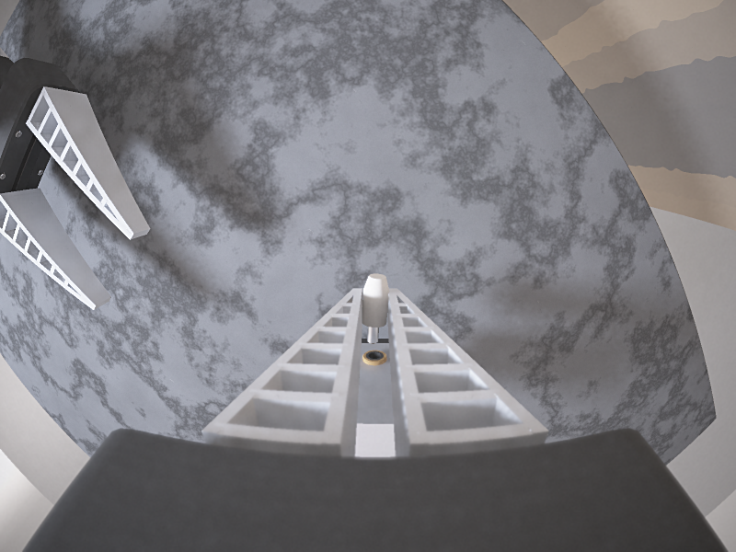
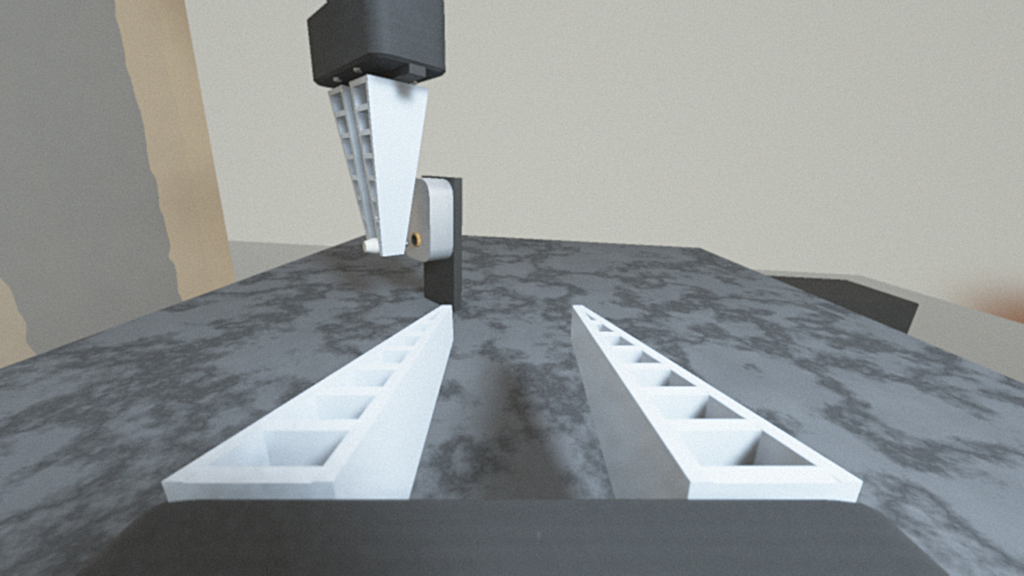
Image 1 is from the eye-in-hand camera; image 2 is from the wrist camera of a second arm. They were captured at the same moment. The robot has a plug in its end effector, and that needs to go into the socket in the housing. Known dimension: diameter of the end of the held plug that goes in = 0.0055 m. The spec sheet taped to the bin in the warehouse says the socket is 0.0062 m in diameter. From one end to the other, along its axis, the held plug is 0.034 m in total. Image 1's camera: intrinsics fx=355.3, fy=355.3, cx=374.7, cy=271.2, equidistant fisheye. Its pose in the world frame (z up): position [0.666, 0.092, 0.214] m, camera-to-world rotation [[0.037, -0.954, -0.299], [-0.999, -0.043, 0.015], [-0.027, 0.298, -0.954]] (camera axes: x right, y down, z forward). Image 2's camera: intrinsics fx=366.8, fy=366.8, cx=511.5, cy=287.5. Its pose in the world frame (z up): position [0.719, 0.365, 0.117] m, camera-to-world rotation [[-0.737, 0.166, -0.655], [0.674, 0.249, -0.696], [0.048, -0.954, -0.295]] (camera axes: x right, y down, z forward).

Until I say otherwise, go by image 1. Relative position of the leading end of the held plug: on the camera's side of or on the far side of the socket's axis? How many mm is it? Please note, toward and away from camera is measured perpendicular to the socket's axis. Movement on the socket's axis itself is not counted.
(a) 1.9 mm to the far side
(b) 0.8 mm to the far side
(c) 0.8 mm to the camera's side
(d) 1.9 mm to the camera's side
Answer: a

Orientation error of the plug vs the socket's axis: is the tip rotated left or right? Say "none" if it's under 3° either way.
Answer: Left

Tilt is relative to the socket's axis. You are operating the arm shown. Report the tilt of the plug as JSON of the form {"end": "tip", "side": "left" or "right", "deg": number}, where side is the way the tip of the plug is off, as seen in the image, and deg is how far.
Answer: {"end": "tip", "side": "left", "deg": 4}

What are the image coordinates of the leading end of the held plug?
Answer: [372, 341]

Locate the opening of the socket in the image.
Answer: [374, 355]

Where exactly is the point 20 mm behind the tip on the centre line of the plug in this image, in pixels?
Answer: [375, 304]

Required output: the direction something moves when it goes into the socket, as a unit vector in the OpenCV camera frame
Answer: [0.00, 0.95, 0.30]

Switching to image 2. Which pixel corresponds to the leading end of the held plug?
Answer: [407, 243]

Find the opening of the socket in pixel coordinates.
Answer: [414, 240]

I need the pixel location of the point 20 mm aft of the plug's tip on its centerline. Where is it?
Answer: [383, 245]

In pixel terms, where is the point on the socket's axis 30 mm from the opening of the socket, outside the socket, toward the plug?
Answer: [379, 243]

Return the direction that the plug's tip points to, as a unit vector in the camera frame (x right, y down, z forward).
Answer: [0.76, -0.16, 0.63]

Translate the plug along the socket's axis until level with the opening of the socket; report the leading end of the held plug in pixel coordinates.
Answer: [415, 242]

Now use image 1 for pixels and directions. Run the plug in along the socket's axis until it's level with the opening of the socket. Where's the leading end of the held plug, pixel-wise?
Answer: [372, 353]

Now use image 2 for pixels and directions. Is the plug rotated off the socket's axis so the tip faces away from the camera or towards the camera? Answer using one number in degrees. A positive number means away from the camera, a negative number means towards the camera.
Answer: -4

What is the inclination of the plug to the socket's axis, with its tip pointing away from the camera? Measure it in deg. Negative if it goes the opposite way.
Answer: -4
